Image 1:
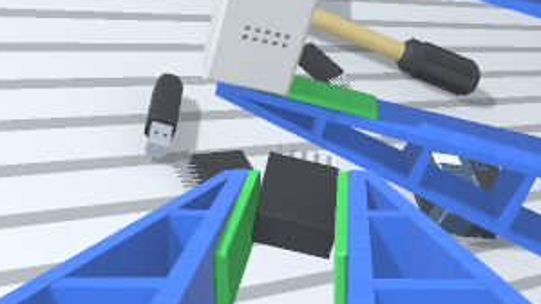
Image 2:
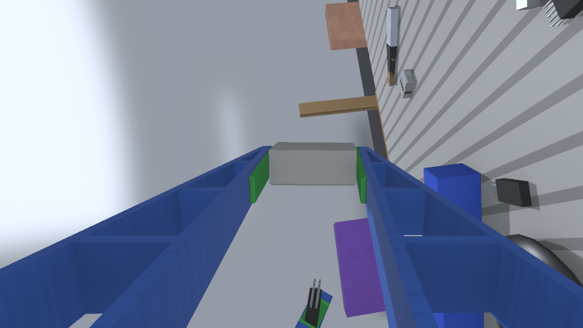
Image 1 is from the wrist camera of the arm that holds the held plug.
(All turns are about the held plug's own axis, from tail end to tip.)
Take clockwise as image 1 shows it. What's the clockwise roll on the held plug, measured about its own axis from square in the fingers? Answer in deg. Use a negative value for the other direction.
15
